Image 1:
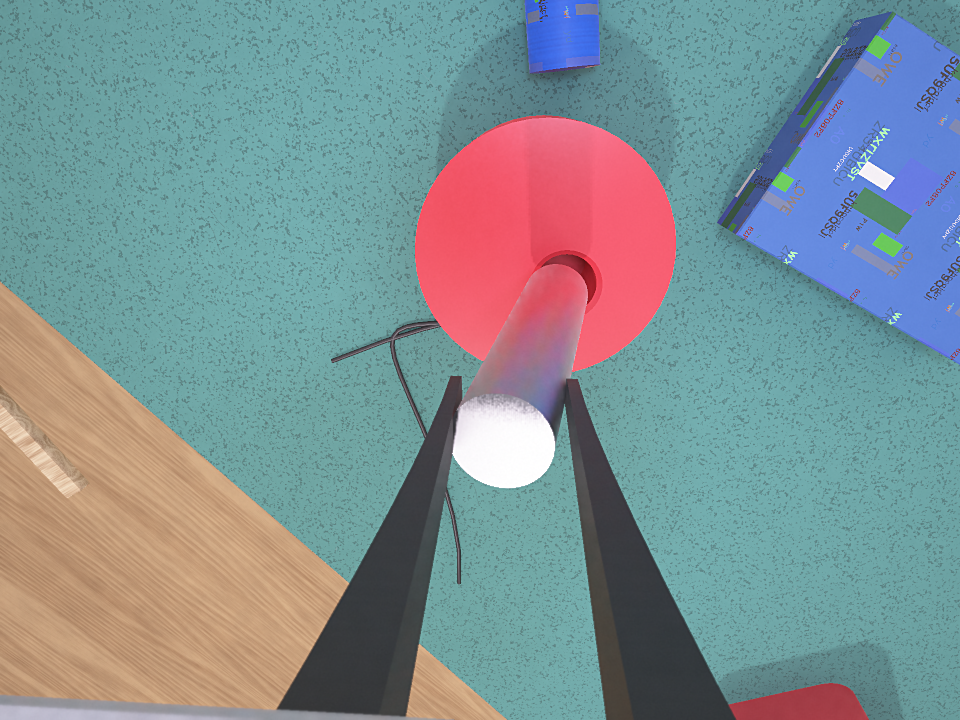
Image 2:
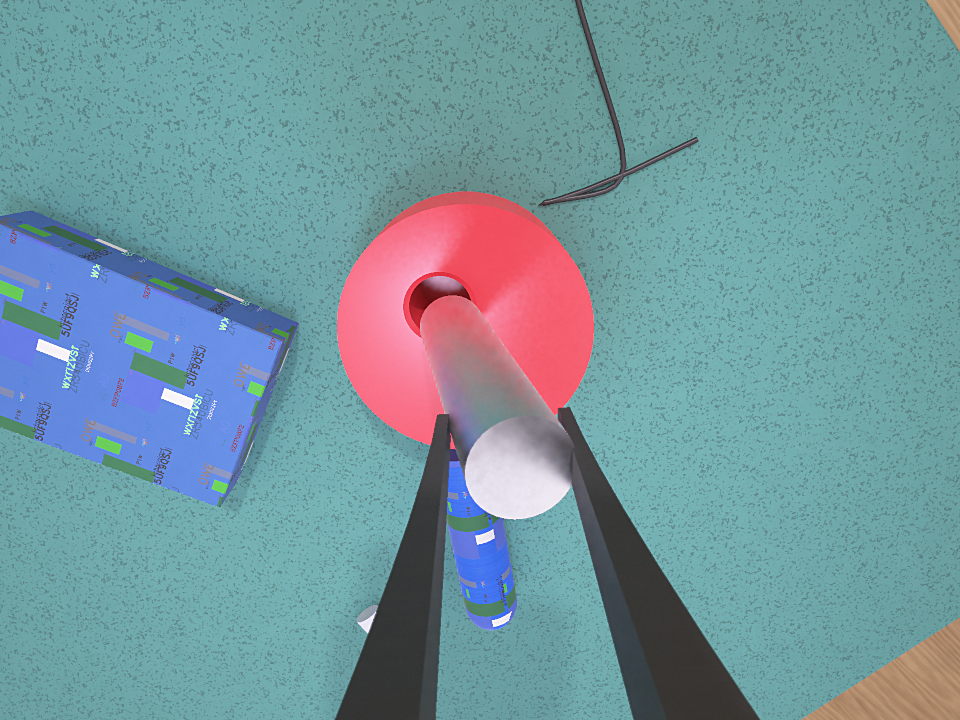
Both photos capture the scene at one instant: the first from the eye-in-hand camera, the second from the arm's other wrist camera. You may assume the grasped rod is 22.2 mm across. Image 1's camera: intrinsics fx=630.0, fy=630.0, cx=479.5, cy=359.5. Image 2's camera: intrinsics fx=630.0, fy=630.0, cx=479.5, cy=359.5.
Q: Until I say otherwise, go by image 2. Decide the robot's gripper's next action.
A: Swing the grasped rod's tail end 9° left and 3° farther from the camera, pivoting on its leading end. Shift the grasped rod 5.1 mm left and 0.8 mm closer to the camera. Then slide it straight in.
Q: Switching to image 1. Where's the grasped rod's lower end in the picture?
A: [556, 294]
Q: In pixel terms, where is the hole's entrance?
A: [565, 285]
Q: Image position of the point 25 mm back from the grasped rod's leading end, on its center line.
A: [547, 317]
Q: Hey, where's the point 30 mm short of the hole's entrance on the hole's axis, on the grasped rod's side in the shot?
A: [571, 309]
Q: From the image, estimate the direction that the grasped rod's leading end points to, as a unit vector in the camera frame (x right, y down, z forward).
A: [0.22, -0.38, 0.90]
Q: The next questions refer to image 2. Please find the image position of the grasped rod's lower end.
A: [451, 326]
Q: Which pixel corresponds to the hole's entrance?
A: [440, 308]
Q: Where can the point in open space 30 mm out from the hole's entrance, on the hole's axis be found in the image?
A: [435, 332]
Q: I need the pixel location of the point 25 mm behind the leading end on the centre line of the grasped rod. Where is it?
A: [462, 348]
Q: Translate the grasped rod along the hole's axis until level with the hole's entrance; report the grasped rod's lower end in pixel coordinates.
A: [453, 312]
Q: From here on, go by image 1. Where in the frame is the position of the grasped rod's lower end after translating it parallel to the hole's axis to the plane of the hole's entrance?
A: [553, 281]
